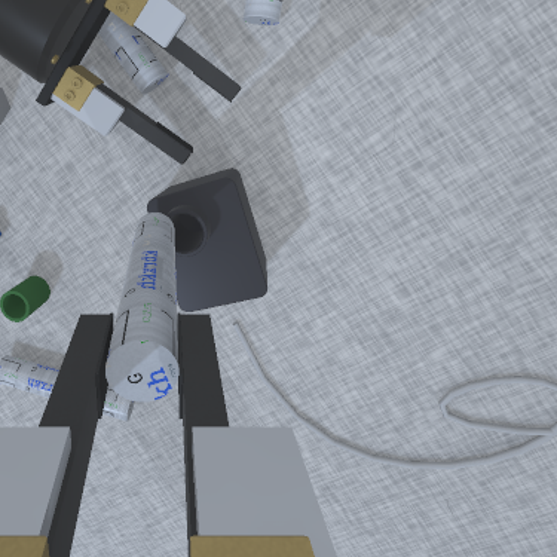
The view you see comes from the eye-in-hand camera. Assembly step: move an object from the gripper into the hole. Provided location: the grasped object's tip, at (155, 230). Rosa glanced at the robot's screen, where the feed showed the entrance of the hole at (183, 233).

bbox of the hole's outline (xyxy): [164, 214, 202, 252]
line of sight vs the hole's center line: 19 deg
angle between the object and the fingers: 0 deg
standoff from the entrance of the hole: 2 mm
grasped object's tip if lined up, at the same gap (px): (182, 234)
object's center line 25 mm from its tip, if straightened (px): (141, 244)
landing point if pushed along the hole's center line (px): (156, 229)
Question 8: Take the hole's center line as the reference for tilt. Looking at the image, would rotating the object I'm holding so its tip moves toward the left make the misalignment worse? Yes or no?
Yes
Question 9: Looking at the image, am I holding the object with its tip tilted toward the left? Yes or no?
Yes
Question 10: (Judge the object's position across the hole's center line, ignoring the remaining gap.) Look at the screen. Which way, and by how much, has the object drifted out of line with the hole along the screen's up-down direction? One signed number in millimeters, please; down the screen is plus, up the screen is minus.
-1 mm
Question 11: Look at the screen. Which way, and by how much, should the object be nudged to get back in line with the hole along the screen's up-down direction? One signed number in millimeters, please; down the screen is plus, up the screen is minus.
+1 mm
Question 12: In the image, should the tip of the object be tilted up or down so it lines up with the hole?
down
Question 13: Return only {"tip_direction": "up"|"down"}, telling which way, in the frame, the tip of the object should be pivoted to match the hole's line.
{"tip_direction": "down"}
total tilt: 14 deg
